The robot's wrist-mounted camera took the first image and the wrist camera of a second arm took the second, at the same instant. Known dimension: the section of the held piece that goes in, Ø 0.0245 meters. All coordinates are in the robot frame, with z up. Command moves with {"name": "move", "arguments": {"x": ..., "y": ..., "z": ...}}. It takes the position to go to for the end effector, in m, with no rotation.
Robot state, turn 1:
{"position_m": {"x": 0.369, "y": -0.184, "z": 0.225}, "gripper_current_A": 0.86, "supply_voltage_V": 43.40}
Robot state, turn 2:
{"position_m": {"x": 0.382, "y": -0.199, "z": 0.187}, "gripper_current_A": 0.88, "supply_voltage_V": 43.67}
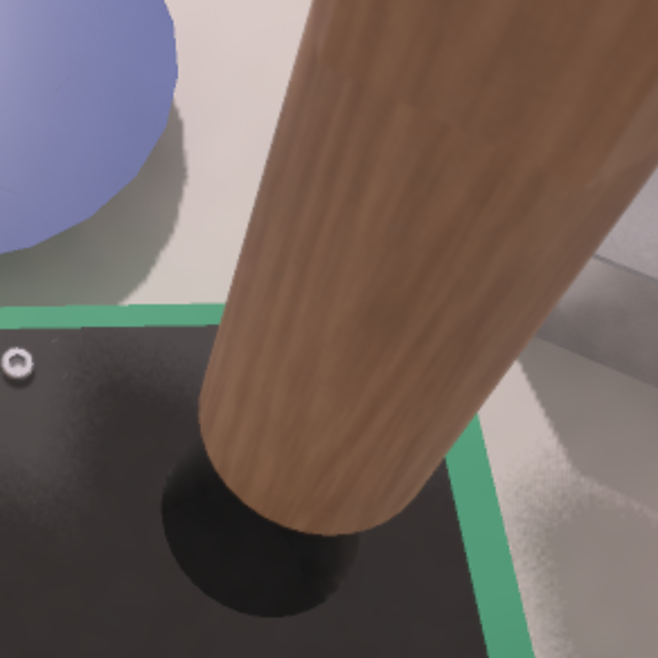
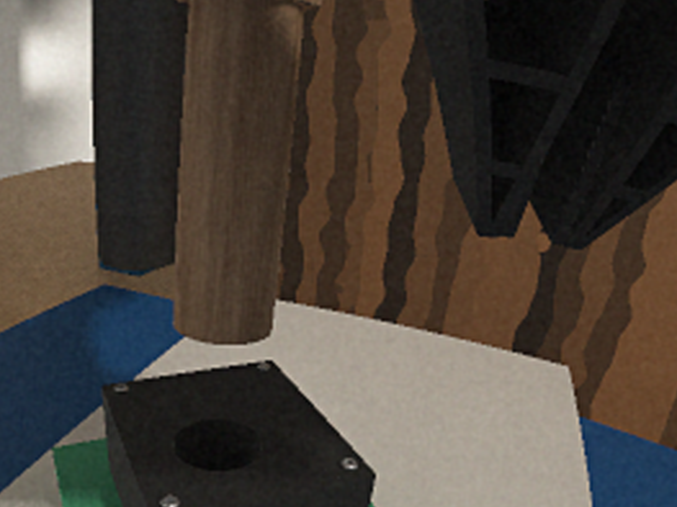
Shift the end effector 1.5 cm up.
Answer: {"name": "move", "arguments": {"x": 0.382, "y": -0.199, "z": 0.202}}

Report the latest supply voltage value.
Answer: 43.67 V
